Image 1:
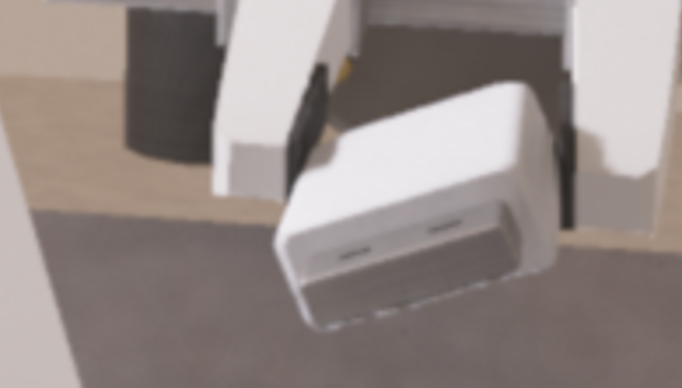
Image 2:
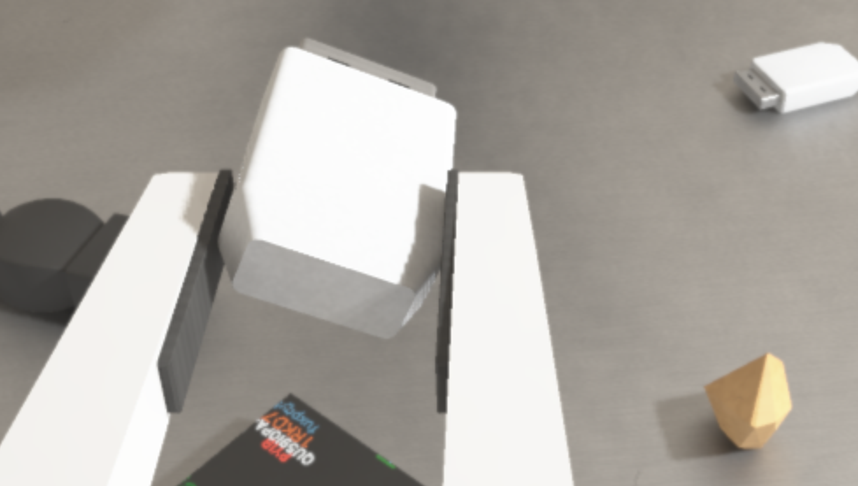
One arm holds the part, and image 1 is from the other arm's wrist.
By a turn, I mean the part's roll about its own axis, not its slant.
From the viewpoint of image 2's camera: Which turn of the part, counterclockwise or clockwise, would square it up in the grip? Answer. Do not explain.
counterclockwise
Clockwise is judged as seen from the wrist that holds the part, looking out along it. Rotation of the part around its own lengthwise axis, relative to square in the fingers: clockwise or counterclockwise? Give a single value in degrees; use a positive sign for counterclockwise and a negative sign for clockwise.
-23.4
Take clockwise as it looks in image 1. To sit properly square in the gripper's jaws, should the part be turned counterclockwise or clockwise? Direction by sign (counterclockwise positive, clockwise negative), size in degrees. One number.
-23.4
